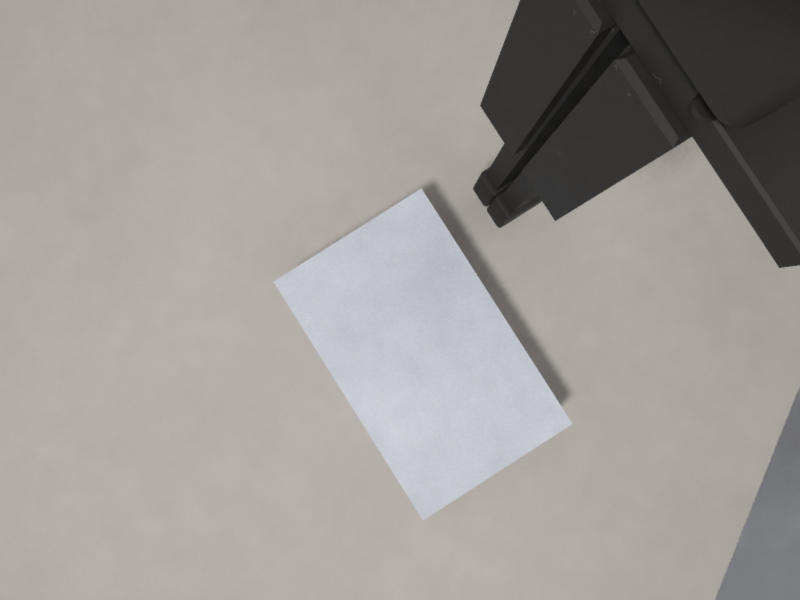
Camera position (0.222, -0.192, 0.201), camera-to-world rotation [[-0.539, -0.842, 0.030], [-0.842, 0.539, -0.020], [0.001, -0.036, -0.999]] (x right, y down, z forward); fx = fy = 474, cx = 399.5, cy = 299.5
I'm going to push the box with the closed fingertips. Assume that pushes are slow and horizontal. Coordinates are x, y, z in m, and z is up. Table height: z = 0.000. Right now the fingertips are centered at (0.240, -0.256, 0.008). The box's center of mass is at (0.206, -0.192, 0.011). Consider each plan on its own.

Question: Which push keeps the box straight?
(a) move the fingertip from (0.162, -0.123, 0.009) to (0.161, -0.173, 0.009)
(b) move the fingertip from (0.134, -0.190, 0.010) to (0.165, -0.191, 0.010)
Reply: (b)
